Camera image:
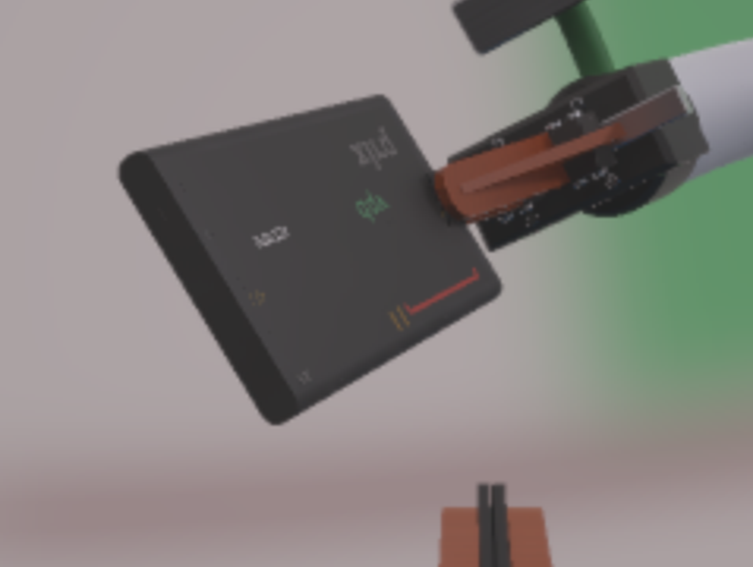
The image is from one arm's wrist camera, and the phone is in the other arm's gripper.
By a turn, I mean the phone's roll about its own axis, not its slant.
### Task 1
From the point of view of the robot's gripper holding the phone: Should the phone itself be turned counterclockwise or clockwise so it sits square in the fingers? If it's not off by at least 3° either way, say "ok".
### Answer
Counterclockwise
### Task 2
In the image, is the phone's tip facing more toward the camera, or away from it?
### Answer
Toward
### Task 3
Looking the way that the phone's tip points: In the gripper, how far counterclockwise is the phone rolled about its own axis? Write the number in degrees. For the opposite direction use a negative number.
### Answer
-7
